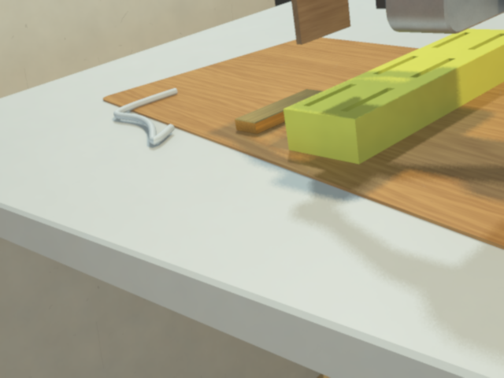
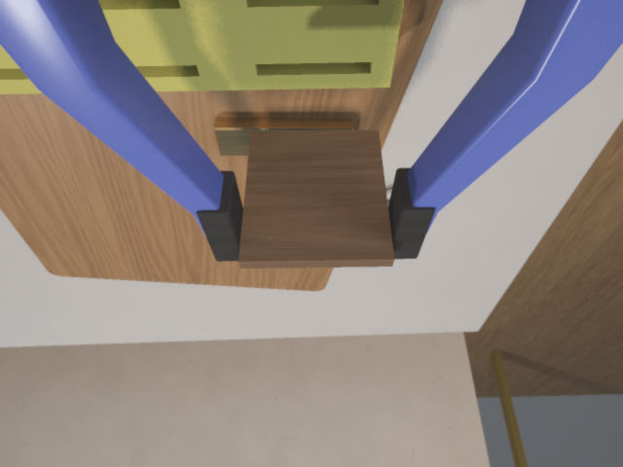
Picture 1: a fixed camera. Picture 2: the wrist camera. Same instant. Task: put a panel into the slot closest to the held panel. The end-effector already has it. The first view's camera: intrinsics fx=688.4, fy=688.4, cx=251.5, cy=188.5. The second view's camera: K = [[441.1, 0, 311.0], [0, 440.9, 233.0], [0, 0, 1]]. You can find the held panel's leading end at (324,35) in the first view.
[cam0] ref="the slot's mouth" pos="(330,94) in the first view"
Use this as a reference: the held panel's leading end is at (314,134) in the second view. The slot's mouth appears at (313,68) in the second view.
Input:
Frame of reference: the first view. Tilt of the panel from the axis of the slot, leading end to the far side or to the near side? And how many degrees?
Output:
far side, 0.1°
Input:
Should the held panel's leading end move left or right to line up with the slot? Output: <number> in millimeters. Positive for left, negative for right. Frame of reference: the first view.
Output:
0.2
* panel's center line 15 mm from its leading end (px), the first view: (321,10)
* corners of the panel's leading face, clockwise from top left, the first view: (296,44), (345,26), (350,26), (301,44)
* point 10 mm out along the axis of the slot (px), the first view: (328,79)
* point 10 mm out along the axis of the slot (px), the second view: (313,85)
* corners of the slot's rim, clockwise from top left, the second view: (255,64), (372,62), (370,73), (257,75)
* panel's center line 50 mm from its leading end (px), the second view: (316,255)
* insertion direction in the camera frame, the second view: [-0.01, -0.84, 0.54]
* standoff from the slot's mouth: 37.3 mm
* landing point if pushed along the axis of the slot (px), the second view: (313,68)
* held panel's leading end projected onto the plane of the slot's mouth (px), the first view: (330,94)
